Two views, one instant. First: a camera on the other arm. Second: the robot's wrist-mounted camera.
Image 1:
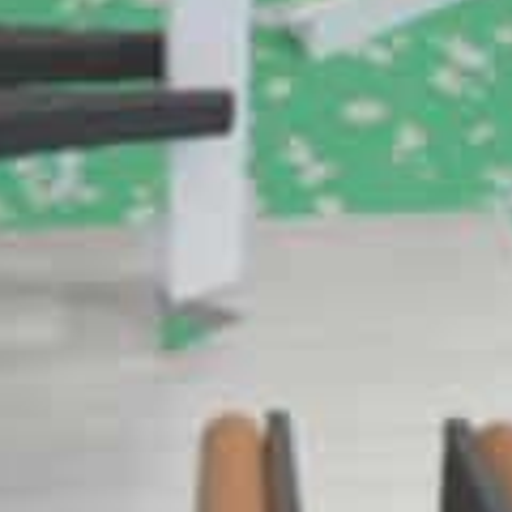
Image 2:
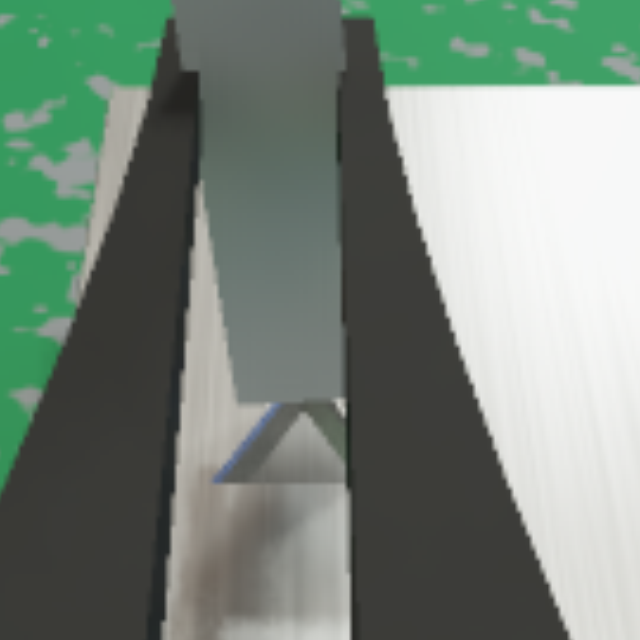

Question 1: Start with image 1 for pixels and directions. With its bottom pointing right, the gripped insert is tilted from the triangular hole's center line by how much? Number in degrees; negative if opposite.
+1
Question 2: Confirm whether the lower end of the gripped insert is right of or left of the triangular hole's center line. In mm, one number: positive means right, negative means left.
+0.7
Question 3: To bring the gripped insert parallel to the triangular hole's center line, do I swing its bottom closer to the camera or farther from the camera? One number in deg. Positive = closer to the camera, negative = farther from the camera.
-5
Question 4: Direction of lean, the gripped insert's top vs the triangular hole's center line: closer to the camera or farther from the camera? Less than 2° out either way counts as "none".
Farther
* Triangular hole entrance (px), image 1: (188, 318)
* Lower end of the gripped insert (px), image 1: (193, 281)
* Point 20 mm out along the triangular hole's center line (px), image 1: (190, 237)
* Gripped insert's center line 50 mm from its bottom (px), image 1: (195, 43)
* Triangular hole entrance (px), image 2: (304, 441)
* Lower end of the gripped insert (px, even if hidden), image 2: (307, 378)
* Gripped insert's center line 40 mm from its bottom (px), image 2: (271, 94)
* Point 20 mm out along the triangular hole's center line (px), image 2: (304, 315)
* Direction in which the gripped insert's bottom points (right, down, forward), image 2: [0.09, 0.83, 0.56]
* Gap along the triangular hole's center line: 9.7 mm
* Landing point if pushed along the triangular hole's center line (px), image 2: (307, 437)
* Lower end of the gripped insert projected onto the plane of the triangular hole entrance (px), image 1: (192, 319)
